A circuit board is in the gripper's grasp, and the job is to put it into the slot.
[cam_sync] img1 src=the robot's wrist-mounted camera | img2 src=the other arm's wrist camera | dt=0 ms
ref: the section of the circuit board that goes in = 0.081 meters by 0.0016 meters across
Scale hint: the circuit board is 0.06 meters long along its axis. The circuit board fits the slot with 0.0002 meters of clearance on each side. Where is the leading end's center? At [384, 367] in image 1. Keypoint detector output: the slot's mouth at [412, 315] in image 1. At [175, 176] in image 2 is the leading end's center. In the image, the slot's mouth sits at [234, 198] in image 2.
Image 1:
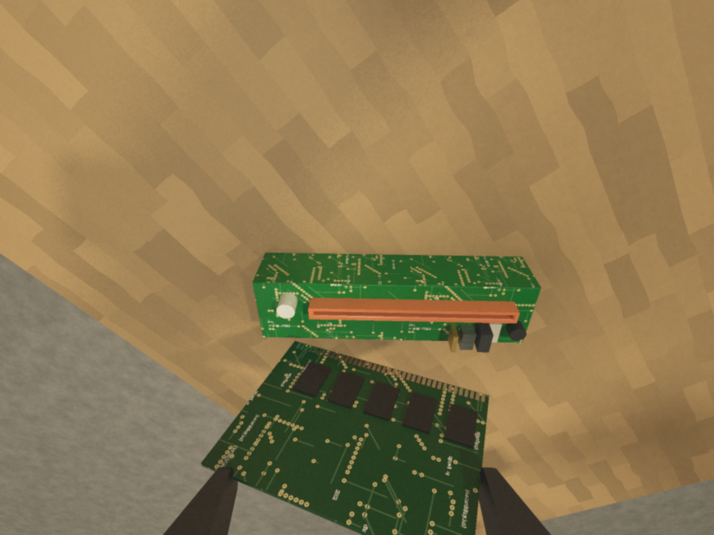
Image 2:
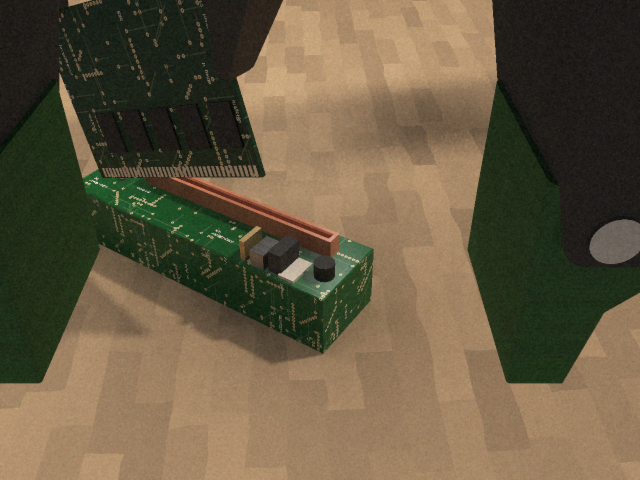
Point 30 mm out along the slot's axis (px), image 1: [420, 374]
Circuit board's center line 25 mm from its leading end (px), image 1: [363, 416]
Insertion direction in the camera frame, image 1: [0.03, -0.56, 0.83]
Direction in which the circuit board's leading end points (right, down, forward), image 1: [0.35, -0.48, 0.80]
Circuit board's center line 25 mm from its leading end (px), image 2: [149, 105]
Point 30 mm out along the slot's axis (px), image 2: [227, 122]
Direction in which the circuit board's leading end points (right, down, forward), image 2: [0.25, 0.88, 0.40]
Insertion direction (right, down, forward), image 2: [0.01, 0.79, 0.61]
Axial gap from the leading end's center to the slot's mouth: 13.3 mm
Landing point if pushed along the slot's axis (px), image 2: [180, 209]
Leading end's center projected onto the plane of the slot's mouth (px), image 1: [383, 343]
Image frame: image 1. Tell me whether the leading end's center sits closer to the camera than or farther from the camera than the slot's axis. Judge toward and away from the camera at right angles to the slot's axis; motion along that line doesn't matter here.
Farther
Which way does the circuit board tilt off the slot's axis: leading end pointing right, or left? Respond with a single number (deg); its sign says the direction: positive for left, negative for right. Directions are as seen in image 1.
-18
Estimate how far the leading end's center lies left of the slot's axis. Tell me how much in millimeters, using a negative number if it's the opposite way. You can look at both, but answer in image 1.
13.1
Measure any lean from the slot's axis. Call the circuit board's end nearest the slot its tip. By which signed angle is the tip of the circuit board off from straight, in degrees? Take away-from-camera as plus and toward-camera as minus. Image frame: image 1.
+6°
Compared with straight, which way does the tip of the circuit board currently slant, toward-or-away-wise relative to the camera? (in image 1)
Away from the camera
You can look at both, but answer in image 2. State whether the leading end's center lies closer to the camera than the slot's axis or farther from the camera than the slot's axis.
Closer
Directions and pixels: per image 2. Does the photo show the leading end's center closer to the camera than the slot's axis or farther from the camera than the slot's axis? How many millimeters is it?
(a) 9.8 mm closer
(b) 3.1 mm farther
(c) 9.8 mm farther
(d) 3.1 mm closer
d
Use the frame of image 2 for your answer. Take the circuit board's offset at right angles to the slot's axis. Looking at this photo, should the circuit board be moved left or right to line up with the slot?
It should be moved right.
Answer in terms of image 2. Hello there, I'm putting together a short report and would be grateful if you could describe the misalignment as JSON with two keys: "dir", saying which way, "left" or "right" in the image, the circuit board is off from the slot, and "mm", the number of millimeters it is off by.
{"dir": "left", "mm": 19.1}
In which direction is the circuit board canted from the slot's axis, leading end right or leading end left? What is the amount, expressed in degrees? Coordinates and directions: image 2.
11° right
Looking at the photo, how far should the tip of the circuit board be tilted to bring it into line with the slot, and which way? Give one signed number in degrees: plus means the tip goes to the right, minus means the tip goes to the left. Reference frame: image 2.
-11°
